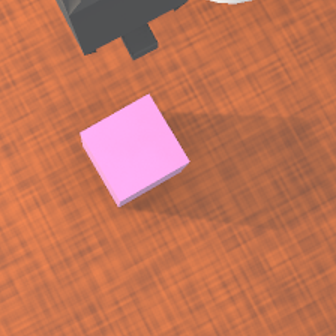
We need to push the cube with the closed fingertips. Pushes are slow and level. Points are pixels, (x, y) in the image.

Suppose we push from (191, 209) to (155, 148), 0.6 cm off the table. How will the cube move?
It slides, and turns counterclockwise by about 40° (seen from above).
